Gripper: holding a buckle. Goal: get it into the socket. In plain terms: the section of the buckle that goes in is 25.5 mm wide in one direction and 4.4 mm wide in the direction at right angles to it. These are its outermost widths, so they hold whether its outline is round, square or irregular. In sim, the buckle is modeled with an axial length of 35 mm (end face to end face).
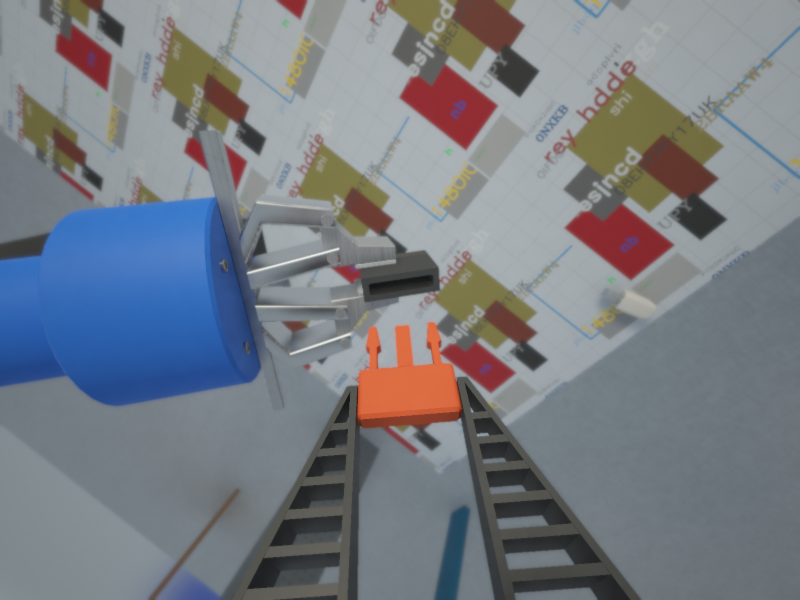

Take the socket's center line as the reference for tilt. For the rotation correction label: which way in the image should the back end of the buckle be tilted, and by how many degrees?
Right, 11°

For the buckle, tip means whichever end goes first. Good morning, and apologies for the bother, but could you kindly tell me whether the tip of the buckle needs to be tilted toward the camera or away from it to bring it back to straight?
Away

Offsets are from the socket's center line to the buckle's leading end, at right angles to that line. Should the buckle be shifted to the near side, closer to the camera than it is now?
Yes

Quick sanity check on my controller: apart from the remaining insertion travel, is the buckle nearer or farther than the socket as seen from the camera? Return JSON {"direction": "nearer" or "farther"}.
{"direction": "farther"}

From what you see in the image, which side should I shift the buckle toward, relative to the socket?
The right
